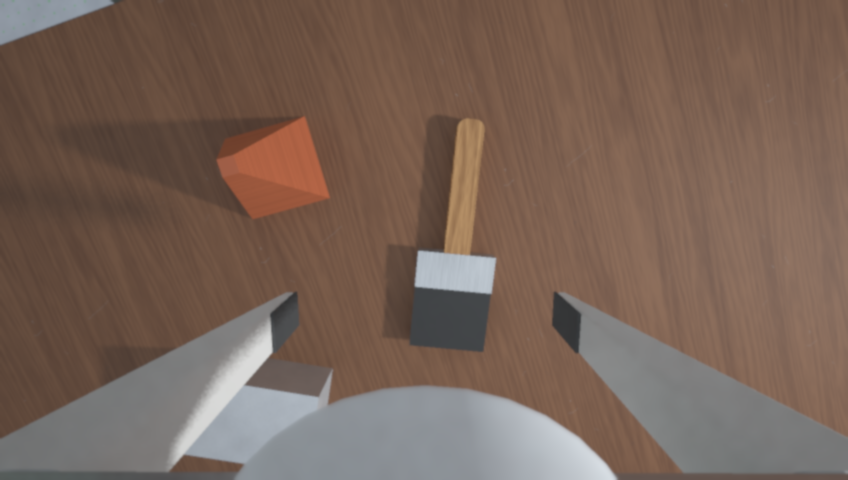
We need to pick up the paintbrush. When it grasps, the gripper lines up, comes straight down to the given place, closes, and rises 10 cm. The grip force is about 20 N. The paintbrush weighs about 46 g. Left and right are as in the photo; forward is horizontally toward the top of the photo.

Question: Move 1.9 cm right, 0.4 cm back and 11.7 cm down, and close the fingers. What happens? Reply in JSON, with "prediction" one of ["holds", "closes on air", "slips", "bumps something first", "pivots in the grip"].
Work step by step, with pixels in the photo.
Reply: Open fingertips: (377, 259) and (526, 259)
Their height above the table: 0.4 cm
Way in: clear.
The fingers overlap it by 0.9 cm from their tips.
Width at the pads: 5.5 cm
Once gripped, the pads press on it head-on.
Weight: about 46 g
Center of mass: (455, 262), 0.3 cm horizontally from the middle of where it's gripped
The pads can hold that.
Answer: {"prediction": "holds"}

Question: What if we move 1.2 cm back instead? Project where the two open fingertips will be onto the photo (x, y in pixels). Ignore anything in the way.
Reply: (300, 336) and (551, 336)

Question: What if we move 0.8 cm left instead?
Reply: (279, 308) and (533, 308)

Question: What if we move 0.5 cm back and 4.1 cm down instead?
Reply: (324, 291) and (527, 291)

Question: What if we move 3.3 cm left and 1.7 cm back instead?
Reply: (225, 345) and (475, 345)
